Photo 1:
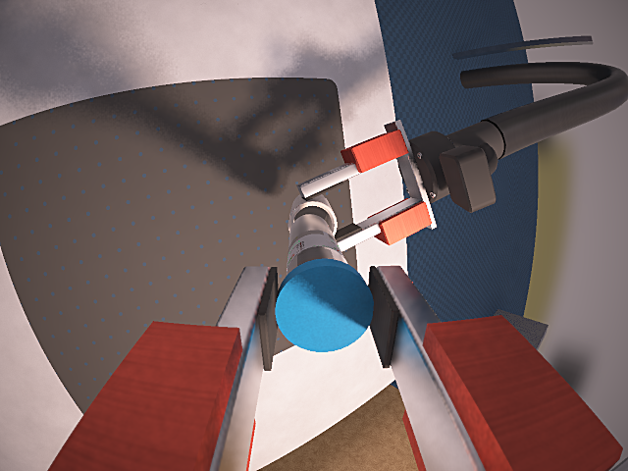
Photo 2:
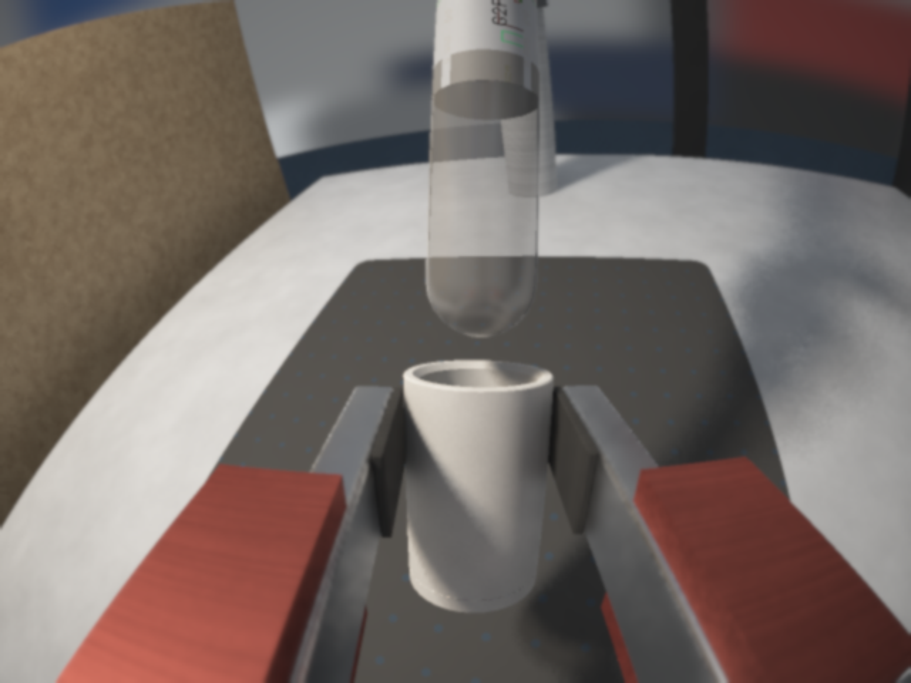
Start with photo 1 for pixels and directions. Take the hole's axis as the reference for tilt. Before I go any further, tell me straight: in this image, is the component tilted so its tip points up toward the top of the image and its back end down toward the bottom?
No

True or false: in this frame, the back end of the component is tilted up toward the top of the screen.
True

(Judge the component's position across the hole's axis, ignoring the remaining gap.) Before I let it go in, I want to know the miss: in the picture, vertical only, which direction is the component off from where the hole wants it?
Down

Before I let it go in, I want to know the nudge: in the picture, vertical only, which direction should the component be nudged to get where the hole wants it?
Up

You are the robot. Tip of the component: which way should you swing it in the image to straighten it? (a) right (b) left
a

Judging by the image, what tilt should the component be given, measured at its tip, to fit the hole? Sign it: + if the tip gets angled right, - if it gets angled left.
1.5°

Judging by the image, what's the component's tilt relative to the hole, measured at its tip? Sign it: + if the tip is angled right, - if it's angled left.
-1.5°

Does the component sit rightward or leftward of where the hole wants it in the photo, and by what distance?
Leftward, 3 mm

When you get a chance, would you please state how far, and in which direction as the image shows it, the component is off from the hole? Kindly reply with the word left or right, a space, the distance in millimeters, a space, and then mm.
left 3 mm

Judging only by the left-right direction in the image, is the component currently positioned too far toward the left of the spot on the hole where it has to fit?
Yes
